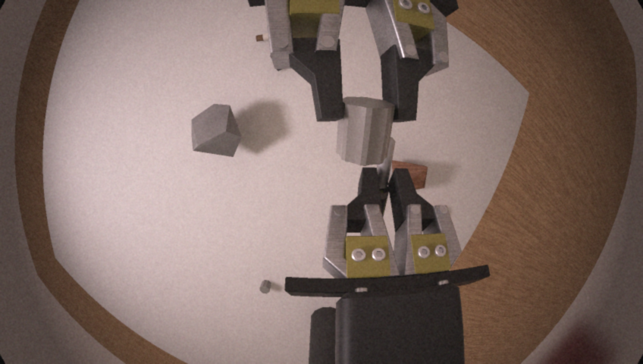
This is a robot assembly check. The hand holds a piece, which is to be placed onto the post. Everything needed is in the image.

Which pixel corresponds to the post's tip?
(388, 137)

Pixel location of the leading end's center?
(361, 154)

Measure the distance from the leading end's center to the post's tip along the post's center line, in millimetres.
0

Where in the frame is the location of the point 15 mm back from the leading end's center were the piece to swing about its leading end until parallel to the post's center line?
(365, 118)

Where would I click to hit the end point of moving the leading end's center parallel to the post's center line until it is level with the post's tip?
(361, 155)

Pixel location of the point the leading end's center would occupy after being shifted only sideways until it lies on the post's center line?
(388, 137)

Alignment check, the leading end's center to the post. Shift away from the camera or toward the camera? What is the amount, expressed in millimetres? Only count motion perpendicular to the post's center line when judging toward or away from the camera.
25 mm away

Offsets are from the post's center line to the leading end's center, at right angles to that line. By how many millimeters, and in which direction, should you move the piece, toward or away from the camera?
25 mm away from the camera

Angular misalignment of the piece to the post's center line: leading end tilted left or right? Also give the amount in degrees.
1° left

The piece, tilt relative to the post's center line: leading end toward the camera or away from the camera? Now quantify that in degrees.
0°

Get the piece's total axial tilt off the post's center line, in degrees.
1
